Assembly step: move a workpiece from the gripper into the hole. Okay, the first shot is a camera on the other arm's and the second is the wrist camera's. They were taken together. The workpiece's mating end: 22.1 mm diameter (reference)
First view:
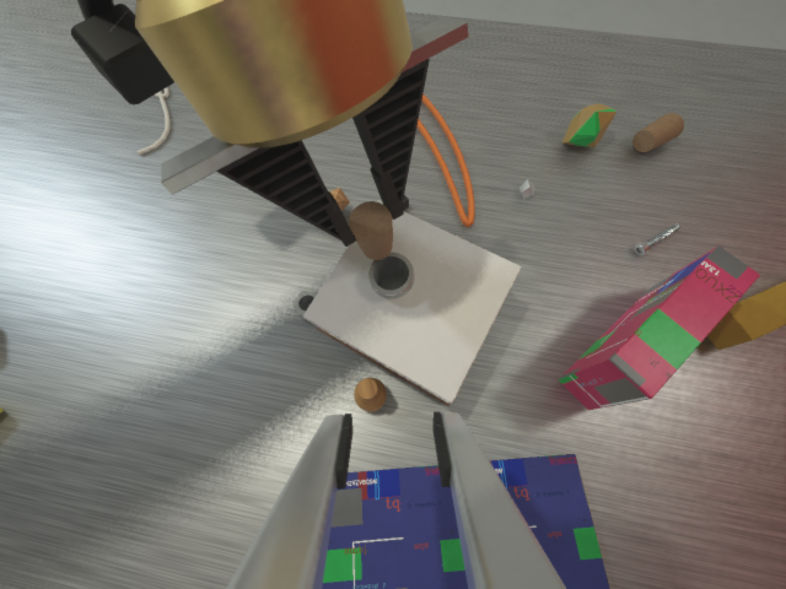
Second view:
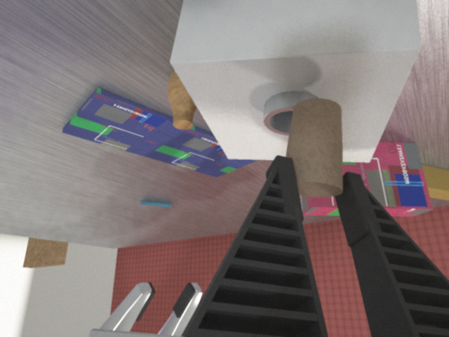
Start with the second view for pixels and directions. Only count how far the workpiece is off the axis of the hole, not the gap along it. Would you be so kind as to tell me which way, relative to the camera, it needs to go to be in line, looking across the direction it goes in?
Away from the camera
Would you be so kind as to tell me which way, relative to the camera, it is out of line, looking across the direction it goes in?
Toward the camera
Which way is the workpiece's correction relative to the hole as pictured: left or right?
Left
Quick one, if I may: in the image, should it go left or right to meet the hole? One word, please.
left
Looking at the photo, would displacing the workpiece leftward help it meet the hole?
Yes
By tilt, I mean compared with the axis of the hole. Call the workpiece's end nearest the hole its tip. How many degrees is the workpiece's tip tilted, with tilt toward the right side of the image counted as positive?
2°
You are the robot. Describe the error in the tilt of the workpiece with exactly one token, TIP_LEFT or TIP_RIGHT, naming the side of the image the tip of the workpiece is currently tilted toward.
TIP_RIGHT
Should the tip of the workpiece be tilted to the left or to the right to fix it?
The tip should be tilted to the left.
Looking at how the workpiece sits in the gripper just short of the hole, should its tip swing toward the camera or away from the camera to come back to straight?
Its tip should swing 3° away from the camera.
